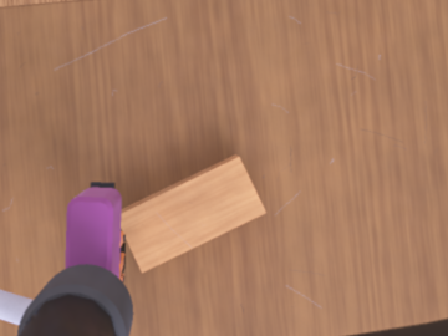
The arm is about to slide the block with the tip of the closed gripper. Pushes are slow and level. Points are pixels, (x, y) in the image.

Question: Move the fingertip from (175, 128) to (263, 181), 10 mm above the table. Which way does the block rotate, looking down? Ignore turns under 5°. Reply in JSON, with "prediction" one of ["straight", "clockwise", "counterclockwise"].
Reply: {"prediction": "clockwise"}
